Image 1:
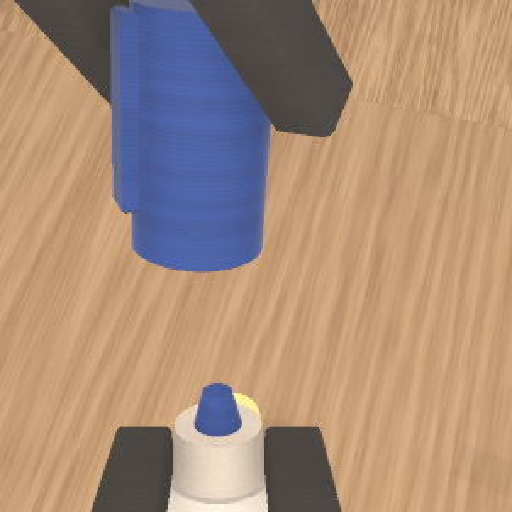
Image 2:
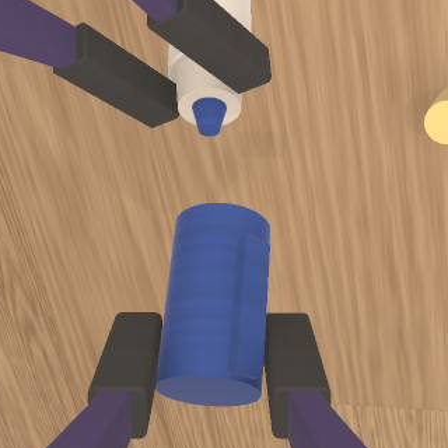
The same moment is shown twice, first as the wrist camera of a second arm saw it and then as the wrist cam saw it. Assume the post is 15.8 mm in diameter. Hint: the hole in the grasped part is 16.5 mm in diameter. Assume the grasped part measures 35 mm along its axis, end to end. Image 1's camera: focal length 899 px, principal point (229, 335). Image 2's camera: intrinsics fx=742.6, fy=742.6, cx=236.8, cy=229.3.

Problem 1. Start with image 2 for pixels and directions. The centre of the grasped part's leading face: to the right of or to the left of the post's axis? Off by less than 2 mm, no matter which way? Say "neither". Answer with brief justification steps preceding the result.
Leading end at (223, 226), post at (209, 130)
Gap along the axis ≈ 23.8 mm
Pushed straight on, it lands at (223, 131)
Its miss has a component of 14.3 px right
Scale that way ≈ 4.54 px/mm
Offset = 14.3 / 4.54 = 3.1 mm
=> Right

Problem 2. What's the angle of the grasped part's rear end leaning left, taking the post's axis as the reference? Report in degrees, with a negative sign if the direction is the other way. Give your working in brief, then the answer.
Leading end at (223, 226)
30 mm back along its center line: (210, 367)
If it were straight, that would be at (222, 367)
The difference has a component of 12.1 px left
At about 5.37 px/mm, that's 12.1 / 5.37 = 2.3 mm
Its rear end leans asin(2.3 / 30) = 4° that way, so its leading end points right
=> 4
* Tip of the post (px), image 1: (217, 390)
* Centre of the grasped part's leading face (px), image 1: (197, 245)
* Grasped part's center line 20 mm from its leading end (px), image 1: (201, 112)
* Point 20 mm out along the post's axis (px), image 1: (214, 273)
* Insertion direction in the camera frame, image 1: [0.02, 0.90, 0.44]
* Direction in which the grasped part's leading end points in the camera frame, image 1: [-0.05, 0.88, 0.48]
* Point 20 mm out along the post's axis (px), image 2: (207, 209)
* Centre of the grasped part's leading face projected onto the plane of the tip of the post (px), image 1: (201, 384)

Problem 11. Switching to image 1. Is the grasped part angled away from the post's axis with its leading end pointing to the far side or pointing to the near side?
Far side

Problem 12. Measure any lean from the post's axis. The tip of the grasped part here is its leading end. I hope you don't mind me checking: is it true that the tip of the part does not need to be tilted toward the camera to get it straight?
No

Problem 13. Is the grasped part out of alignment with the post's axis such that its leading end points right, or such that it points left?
Left
